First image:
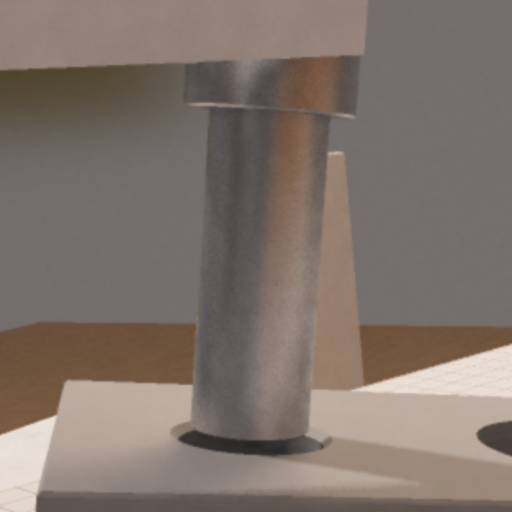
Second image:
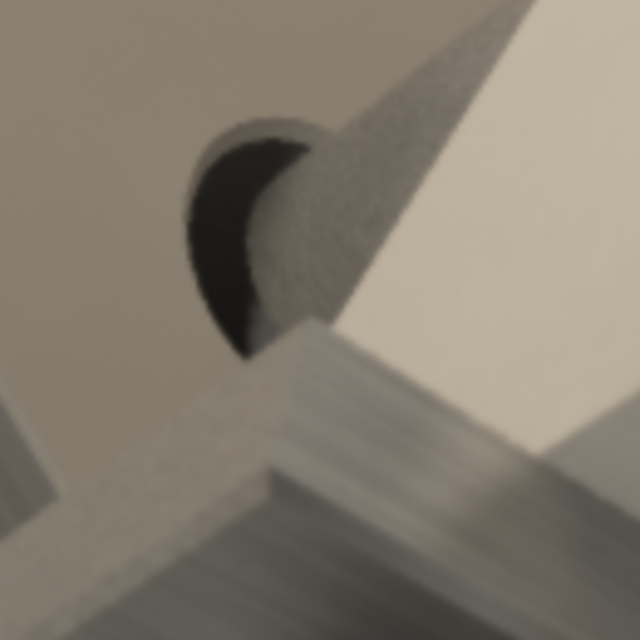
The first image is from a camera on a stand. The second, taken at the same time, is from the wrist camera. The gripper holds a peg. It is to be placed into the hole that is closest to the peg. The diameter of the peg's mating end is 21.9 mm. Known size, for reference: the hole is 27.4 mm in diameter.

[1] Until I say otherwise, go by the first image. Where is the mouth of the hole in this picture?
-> [251, 435]
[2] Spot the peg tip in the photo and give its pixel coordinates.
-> [248, 437]
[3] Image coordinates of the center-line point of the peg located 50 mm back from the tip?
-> [266, 168]
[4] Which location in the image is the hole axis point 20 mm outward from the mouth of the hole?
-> [258, 330]
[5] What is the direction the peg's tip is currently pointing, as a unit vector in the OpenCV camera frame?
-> [-0.07, 0.99, 0.10]
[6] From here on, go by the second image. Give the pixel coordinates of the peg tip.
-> [333, 284]
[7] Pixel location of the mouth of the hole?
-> [324, 261]
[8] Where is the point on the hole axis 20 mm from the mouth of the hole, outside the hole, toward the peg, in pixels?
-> [466, 155]
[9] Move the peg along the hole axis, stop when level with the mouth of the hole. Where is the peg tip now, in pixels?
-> [332, 284]
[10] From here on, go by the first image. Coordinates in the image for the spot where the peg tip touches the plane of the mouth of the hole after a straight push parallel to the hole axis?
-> [248, 437]
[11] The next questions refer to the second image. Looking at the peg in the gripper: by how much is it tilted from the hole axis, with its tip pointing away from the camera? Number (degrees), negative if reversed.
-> 0
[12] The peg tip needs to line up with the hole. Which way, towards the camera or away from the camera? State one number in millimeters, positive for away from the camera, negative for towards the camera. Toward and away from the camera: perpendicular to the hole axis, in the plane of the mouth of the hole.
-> 0.9
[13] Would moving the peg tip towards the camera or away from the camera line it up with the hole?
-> away
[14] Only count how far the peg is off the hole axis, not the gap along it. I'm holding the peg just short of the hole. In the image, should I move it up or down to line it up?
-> up
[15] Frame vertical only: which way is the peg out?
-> Toward the bottom
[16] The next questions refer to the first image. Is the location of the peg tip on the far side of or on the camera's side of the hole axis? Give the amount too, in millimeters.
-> camera's side, 2.3 mm
